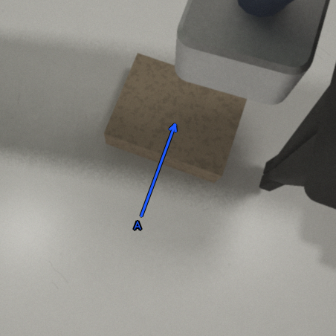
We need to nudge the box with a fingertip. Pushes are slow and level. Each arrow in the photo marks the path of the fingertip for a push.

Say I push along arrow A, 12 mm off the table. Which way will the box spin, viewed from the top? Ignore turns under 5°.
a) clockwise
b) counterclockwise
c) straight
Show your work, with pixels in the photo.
The push goes from (141, 215) to (174, 124).
In the photo, it goes mostly up.
The center of mass is at (175, 118).
The push's line passes through the center of mass.
Pushing up, through the center of mass, slides it with almost no turn.
Answer: c
